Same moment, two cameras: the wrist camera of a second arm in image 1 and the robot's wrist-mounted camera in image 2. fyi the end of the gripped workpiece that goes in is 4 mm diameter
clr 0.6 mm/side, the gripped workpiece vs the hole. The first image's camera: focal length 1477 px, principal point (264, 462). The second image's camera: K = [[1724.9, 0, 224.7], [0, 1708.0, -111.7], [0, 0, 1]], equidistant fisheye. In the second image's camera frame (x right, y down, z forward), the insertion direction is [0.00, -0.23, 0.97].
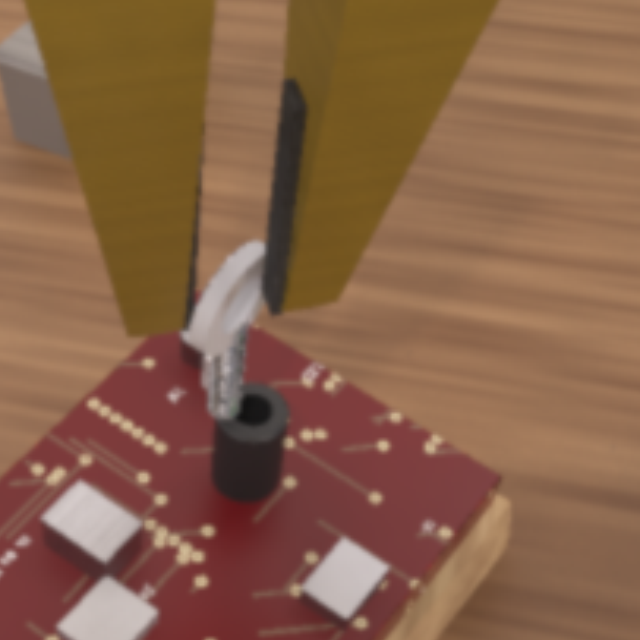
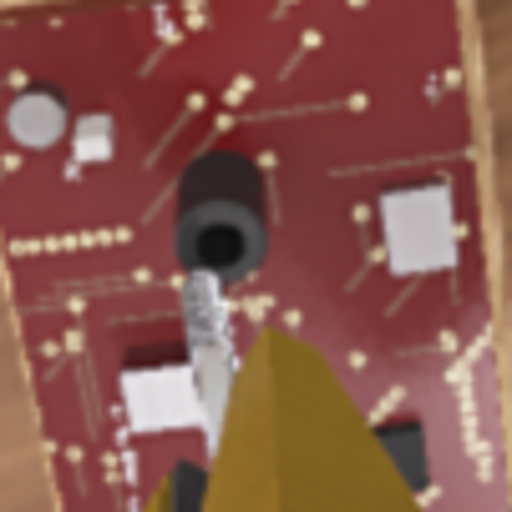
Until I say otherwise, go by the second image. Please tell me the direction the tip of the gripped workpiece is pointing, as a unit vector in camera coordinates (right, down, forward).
[-0.08, -0.30, 0.95]
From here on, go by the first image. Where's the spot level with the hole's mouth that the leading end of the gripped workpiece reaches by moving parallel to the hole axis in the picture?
(222, 416)
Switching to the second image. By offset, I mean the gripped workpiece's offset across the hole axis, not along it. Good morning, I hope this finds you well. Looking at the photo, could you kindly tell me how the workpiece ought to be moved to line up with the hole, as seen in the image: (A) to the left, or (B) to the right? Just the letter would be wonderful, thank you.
B
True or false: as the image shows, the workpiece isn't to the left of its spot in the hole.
False
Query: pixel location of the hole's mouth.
(220, 245)
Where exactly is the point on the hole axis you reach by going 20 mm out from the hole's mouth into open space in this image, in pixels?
(220, 339)
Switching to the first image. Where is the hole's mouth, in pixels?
(252, 409)
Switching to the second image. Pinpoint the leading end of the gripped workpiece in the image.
(202, 285)
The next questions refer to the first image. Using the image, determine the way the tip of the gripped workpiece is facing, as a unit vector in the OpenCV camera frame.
[-0.07, 0.47, 0.88]
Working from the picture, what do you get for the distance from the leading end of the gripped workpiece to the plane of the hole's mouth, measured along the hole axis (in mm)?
2.1 mm
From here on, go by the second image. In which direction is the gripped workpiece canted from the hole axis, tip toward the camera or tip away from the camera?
toward
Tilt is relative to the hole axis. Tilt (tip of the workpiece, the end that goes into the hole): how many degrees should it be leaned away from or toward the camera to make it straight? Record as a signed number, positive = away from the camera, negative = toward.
5°
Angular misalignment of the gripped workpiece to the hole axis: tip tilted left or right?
left
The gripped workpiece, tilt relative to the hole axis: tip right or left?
left
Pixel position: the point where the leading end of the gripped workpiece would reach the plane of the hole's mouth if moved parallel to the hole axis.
(202, 276)
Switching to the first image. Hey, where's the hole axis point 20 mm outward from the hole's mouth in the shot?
(264, 305)
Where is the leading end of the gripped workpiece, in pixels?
(223, 406)
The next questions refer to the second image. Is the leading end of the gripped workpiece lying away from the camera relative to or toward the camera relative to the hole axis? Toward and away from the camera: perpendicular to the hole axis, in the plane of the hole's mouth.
away
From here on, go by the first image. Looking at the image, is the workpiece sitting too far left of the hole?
Yes
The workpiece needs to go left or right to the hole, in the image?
Right
